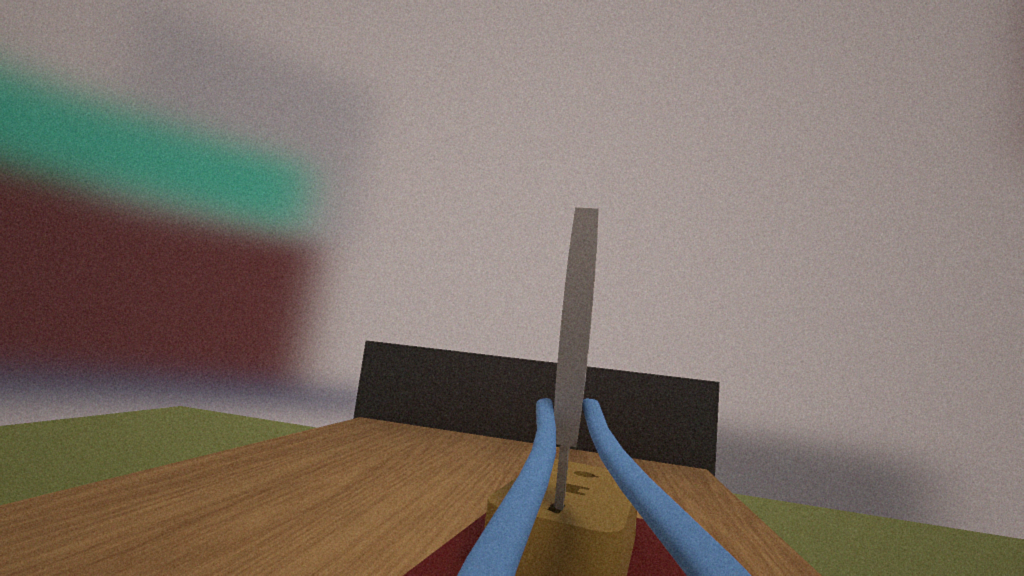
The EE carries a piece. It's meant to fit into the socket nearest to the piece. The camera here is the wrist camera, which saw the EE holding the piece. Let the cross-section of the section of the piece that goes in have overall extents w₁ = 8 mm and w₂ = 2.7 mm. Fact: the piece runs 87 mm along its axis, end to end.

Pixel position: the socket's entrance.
(555, 507)
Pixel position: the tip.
(559, 504)
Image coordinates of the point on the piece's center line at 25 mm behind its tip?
(567, 417)
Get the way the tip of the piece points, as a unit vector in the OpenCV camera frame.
[-0.10, 0.99, -0.06]
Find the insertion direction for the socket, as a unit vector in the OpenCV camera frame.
[-0.11, 0.98, -0.14]
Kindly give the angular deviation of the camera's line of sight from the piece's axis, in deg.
69
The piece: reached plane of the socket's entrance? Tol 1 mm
yes
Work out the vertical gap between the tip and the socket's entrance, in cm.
0.0
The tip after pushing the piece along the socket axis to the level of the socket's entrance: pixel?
(559, 505)
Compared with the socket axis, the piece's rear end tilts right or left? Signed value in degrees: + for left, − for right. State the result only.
0
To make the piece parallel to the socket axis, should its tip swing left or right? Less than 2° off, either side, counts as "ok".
ok
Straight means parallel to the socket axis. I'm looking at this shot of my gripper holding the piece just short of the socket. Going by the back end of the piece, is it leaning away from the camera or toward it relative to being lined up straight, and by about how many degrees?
Toward the camera, 5°
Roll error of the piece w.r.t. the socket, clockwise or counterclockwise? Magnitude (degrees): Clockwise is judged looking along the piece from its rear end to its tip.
9° counterclockwise
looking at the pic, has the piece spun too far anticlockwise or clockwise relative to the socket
anticlockwise
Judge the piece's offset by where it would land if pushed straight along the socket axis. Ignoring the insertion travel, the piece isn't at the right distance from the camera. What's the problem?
It's too far from the camera.
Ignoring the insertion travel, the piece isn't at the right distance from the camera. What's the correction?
Bring it closer to the camera.
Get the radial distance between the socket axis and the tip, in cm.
0.2
